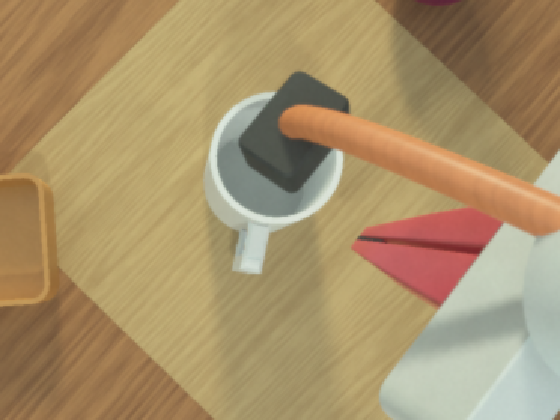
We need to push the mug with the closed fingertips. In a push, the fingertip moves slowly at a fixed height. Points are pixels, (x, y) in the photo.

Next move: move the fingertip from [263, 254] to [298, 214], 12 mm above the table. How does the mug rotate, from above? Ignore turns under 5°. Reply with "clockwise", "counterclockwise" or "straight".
counterclockwise
